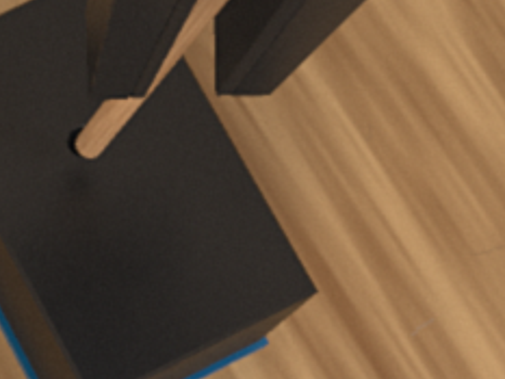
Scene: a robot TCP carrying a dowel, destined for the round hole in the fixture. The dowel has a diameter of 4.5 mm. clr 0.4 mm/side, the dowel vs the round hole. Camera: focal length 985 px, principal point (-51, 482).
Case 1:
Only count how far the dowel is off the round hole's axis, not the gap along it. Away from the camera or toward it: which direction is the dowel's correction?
Away from the camera.

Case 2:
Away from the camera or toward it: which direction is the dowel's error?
Toward the camera.

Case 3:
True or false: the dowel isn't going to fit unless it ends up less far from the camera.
False

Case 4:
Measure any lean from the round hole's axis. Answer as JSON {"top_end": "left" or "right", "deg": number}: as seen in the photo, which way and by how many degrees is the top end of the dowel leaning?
{"top_end": "right", "deg": 11}

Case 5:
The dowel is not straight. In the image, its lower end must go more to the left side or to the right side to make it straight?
right

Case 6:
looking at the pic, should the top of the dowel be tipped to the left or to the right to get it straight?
left
